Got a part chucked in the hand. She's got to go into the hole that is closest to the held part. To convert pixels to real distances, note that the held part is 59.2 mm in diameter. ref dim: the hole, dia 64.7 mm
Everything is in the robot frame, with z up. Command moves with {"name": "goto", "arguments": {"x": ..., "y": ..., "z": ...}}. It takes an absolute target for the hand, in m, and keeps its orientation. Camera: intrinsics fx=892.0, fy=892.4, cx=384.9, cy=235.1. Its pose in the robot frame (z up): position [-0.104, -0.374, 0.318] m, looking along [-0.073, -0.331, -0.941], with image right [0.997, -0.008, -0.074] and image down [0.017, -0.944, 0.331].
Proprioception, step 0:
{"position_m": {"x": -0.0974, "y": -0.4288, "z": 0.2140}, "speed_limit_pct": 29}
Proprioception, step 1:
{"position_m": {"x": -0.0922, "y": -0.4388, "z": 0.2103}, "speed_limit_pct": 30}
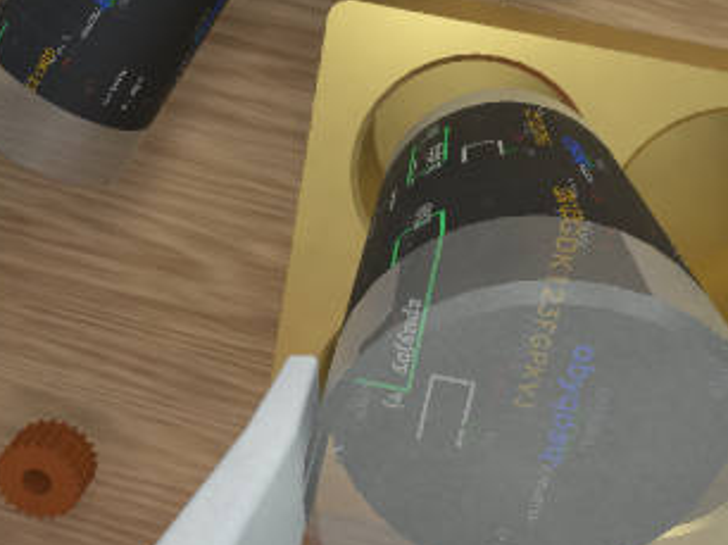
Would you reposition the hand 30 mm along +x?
{"name": "goto", "arguments": {"x": -0.0622, "y": -0.4388, "z": 0.2103}}
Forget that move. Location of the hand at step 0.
{"x": -0.0974, "y": -0.4288, "z": 0.2140}
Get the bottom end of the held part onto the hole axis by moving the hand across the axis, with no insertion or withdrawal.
{"name": "goto", "arguments": {"x": -0.0983, "y": -0.4395, "z": 0.2103}}
